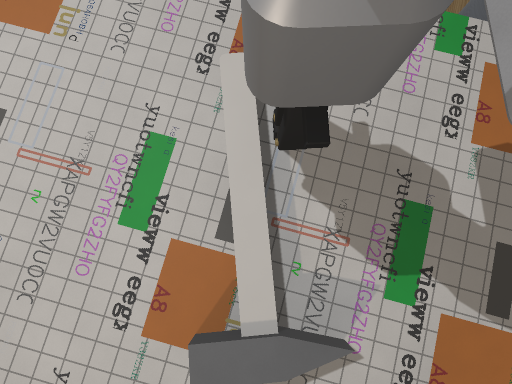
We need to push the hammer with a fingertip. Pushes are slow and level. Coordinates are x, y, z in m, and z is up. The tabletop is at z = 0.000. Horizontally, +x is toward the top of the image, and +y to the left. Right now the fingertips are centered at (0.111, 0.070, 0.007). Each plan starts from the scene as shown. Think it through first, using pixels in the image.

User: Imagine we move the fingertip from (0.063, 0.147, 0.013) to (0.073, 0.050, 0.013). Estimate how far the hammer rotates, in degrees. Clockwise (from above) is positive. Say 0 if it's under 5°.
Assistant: Center of mass: (255, 333)
Path: (170, 194) to (316, 180)
Looking along the push, its line passes 0.092 m left of the center of mass.
Pushing on the left turns it clockwise.
Answer: 35

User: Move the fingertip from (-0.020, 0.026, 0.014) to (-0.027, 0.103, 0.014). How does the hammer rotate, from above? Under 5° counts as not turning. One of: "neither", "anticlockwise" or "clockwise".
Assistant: Center of mass: (255, 333)
Path: (359, 326) to (235, 339)
Looking along the push, its line passes 0.001 m left of the center of mass.
That leaves almost no lever to turn it.
Answer: neither
